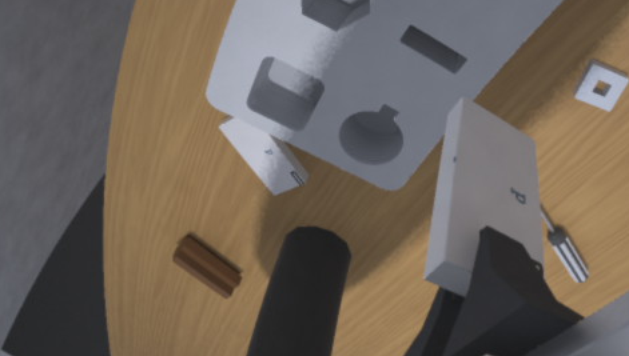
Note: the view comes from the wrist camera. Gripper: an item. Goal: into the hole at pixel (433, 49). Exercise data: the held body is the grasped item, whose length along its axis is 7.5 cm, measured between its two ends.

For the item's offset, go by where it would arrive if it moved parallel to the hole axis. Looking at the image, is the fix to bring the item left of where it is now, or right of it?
The fix is to bring it left.

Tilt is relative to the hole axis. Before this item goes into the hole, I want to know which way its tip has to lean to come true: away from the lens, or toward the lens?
Away from the lens
